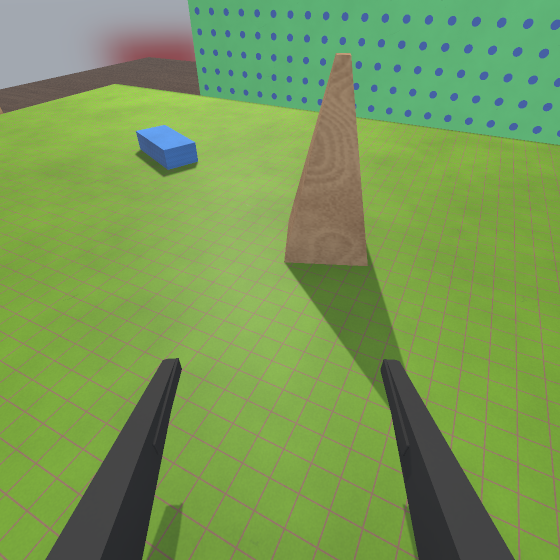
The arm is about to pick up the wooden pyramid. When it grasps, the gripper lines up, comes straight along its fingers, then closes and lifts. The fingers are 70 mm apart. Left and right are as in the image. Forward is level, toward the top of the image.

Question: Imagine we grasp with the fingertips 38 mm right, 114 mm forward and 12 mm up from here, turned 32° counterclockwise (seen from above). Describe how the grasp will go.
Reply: It slips out as the fingers close.
